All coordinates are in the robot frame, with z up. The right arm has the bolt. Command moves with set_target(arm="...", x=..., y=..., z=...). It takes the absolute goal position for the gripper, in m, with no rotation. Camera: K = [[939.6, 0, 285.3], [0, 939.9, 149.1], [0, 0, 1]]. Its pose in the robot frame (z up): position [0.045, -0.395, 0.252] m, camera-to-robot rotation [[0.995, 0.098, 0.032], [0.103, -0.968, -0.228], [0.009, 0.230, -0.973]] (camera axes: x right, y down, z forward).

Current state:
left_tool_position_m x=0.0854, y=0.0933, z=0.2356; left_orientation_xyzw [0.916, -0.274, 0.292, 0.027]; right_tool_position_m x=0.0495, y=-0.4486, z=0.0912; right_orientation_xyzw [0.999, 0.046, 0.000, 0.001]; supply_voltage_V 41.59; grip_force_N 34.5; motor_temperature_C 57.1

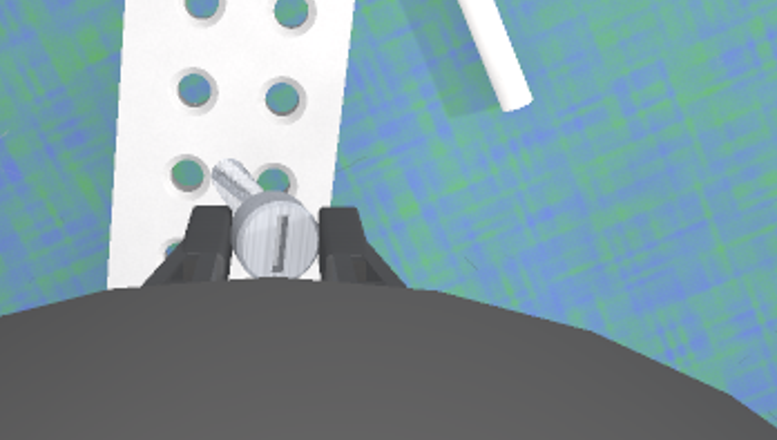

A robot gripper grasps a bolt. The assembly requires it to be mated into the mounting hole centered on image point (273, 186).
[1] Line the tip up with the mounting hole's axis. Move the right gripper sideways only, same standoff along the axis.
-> set_target(arm="right", x=0.0603, y=-0.4560, z=0.0912)
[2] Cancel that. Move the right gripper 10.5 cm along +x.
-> set_target(arm="right", x=0.1545, y=-0.4486, z=0.0912)
